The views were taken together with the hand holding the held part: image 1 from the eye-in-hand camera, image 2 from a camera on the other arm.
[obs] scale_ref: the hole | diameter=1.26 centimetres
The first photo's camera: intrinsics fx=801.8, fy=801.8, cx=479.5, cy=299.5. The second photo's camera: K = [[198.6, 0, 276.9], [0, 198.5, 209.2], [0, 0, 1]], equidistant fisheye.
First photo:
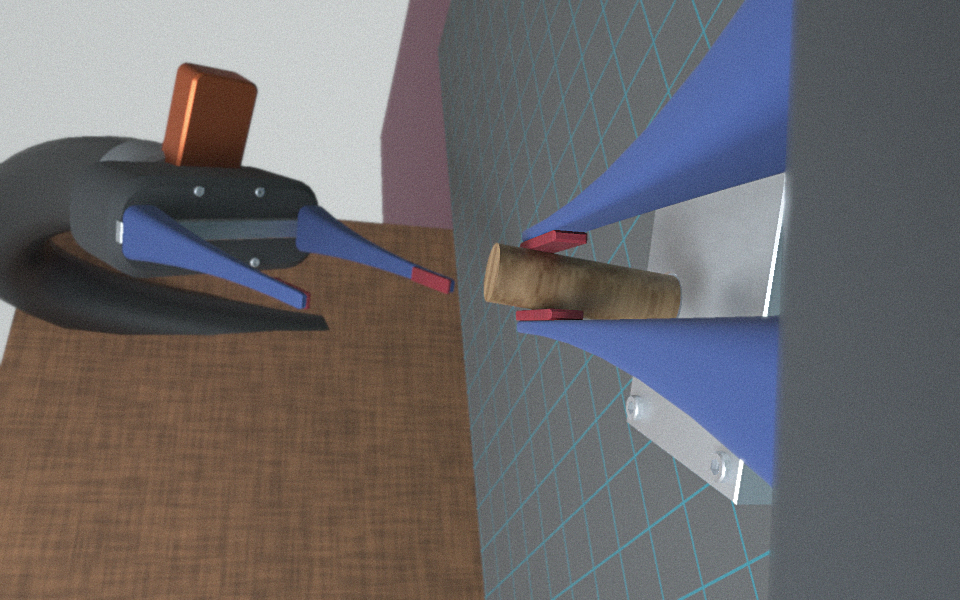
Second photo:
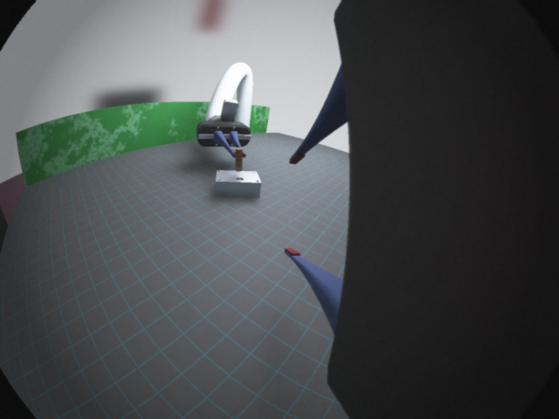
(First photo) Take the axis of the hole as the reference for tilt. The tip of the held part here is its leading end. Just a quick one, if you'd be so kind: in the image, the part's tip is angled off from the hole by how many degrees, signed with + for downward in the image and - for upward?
+6°

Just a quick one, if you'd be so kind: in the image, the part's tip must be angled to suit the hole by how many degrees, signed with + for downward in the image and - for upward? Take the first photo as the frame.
-6°

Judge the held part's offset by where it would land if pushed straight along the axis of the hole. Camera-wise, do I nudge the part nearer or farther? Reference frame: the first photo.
farther

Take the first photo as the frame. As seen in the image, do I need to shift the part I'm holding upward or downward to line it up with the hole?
upward

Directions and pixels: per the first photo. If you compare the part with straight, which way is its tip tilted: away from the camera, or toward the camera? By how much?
Toward the camera, 3 degrees

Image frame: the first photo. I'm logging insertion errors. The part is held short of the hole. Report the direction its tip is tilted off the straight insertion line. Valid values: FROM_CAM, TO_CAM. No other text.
TO_CAM
